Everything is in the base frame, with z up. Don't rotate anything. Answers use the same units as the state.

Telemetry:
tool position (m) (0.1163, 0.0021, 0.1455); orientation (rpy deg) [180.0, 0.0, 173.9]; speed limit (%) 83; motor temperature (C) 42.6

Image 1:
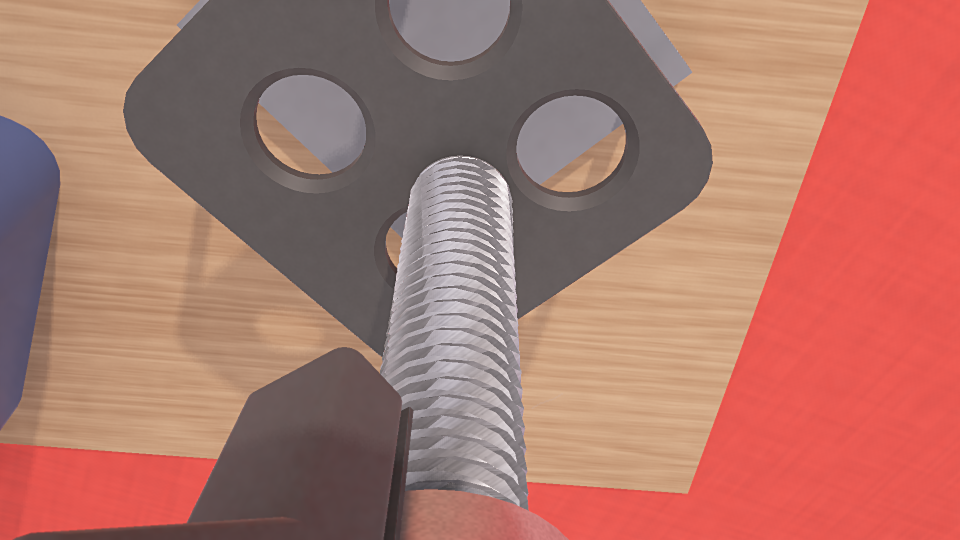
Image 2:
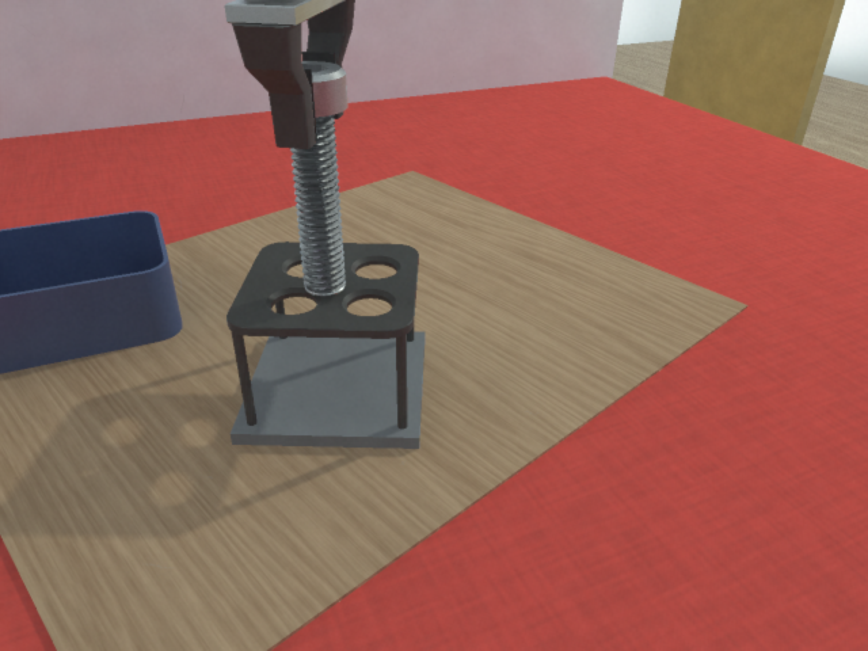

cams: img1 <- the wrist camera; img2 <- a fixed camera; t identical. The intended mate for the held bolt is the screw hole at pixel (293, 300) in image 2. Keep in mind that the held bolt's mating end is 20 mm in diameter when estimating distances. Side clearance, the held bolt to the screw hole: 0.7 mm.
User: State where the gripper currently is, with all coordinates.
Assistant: (0.1163, 0.0021, 0.1455)
